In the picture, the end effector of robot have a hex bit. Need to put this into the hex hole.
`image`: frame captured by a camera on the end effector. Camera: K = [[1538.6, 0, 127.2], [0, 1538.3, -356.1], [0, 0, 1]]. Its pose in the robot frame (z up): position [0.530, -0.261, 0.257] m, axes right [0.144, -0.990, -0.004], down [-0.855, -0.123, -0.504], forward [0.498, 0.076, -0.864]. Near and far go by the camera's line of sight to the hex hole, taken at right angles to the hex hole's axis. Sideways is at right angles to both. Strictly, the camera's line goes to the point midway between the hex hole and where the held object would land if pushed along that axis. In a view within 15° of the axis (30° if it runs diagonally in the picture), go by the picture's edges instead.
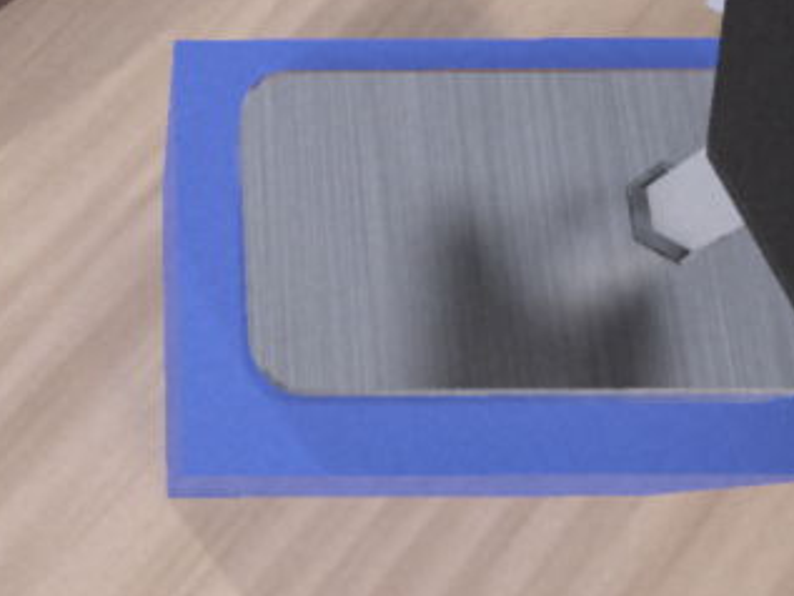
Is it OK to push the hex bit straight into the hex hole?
Yes. It's lined up and straight, so push it straight in.
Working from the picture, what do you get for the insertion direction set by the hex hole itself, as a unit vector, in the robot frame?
[0.00, 0.00, -1.00]
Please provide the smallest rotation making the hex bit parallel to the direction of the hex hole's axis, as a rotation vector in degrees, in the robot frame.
[0, 0, 0]
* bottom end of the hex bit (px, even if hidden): (683, 209)
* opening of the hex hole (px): (673, 212)
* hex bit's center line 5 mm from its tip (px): (700, 199)
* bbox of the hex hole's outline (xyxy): [632, 169, 715, 256]
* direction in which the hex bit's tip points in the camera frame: [0.00, 0.50, 0.86]
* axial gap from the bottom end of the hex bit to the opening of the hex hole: 2 mm
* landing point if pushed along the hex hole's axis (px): (676, 213)
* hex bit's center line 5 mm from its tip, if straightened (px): (700, 199)
